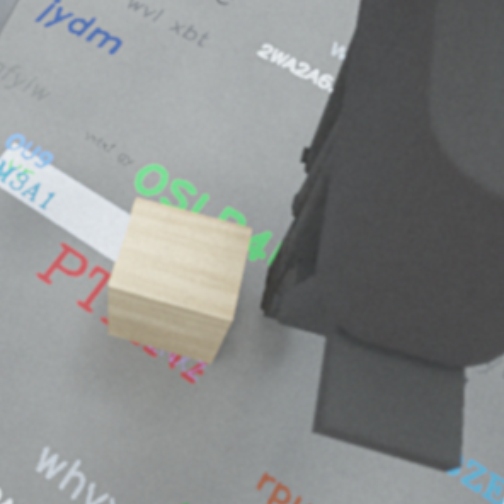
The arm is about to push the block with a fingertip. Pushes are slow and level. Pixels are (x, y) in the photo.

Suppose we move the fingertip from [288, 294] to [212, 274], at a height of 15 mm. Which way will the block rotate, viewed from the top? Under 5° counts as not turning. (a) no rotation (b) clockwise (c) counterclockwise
c

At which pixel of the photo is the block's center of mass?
[175, 284]

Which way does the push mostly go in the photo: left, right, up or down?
left
